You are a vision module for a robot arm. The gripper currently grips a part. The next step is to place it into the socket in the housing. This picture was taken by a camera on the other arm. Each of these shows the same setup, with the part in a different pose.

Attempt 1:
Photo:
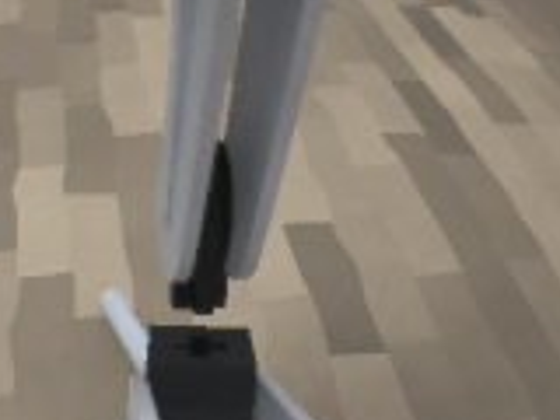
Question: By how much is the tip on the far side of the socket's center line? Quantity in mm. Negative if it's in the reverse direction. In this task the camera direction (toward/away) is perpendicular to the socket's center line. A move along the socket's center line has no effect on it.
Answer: -4
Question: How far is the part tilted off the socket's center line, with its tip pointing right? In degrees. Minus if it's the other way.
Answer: 0
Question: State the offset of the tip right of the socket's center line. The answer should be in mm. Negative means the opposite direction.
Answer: -1
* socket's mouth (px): (200, 345)
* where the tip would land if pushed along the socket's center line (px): (195, 353)

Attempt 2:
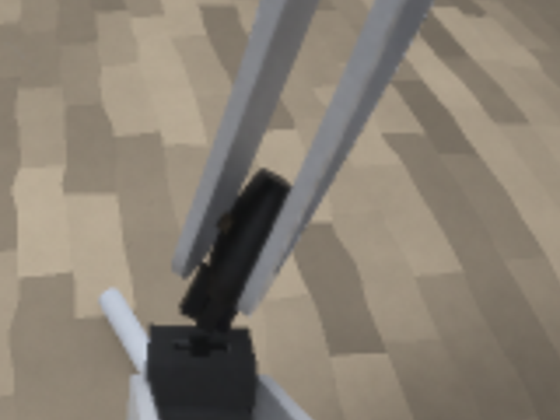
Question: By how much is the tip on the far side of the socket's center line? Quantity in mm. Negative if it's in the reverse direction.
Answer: 0
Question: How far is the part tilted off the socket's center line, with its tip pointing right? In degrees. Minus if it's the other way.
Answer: -24
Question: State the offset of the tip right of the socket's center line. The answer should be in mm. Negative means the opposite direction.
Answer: 0
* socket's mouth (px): (200, 345)
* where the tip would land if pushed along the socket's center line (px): (200, 345)

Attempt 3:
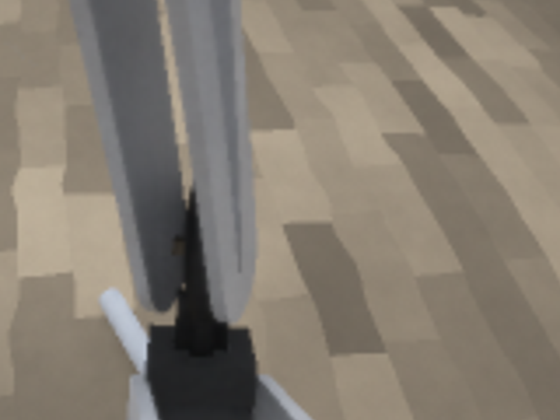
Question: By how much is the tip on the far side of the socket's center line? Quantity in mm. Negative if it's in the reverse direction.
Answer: 0
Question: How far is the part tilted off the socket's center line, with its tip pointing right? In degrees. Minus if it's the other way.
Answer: 0
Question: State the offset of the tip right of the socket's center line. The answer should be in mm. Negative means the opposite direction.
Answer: 0
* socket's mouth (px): (200, 345)
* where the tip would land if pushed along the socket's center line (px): (200, 345)

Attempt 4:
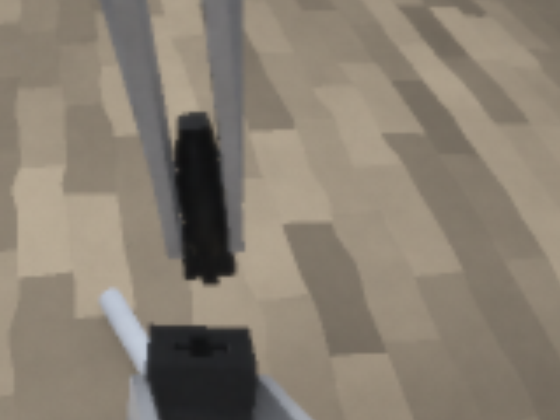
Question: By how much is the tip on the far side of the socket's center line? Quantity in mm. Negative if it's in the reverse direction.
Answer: 5
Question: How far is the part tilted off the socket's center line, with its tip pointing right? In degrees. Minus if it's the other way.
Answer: 8
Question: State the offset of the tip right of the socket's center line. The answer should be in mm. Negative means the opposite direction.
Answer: 1
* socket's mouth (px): (200, 345)
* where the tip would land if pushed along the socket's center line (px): (207, 334)

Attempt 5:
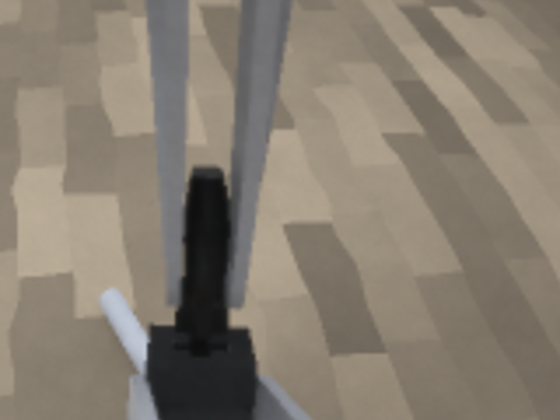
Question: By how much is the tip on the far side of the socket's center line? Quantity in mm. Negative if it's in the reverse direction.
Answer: 0
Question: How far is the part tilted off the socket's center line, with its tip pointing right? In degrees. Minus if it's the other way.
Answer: 0
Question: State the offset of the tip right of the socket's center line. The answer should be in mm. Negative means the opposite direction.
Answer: 0
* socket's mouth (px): (200, 345)
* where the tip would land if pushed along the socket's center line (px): (200, 345)

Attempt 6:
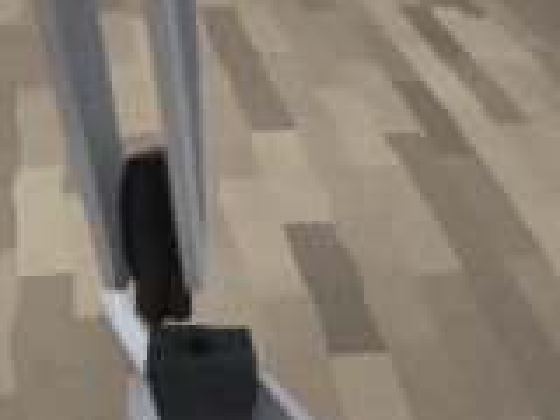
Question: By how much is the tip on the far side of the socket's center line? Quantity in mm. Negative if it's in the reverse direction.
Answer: -2
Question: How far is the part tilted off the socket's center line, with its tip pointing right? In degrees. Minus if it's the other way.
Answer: 5
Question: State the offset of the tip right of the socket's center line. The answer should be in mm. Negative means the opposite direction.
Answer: -6
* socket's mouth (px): (200, 345)
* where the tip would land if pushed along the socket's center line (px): (163, 349)
